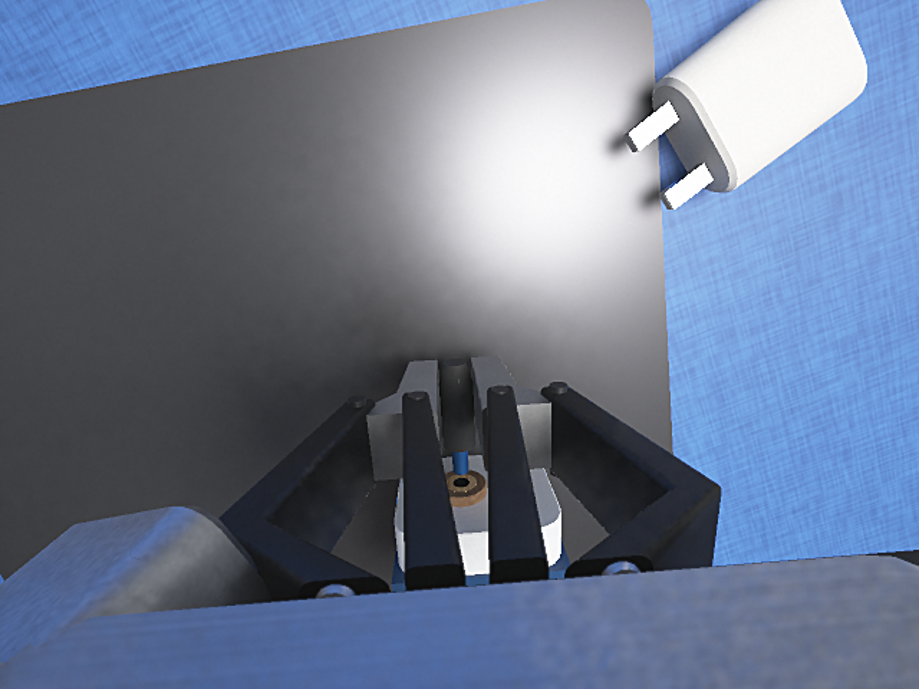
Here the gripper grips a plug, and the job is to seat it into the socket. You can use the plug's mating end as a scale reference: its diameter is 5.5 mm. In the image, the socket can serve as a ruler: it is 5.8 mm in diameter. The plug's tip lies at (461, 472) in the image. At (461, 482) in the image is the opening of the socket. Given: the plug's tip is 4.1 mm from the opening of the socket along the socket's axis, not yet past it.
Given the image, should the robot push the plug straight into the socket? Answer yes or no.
Yes. It's lined up and straight, so guide it straight in.
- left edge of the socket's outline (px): (453, 483)
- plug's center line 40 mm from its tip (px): (454, 363)
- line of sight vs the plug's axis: 57 degrees
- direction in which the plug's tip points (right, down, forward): [0.05, 0.96, 0.29]
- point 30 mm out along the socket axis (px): (456, 403)
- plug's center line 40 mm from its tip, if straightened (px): (454, 363)
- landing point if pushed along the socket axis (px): (461, 482)
